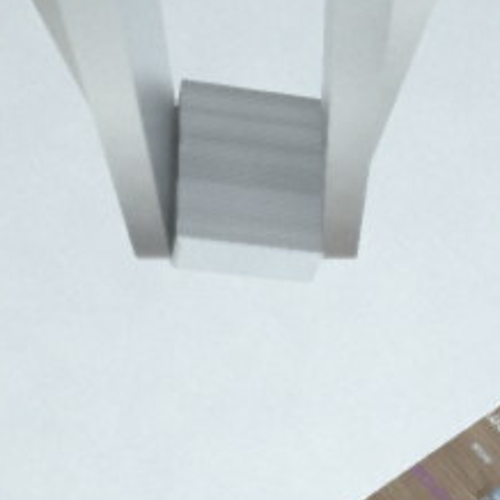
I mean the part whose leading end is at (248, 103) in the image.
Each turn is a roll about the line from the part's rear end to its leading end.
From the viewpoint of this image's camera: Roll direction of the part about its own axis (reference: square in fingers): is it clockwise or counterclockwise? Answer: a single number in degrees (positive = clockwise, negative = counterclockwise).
12
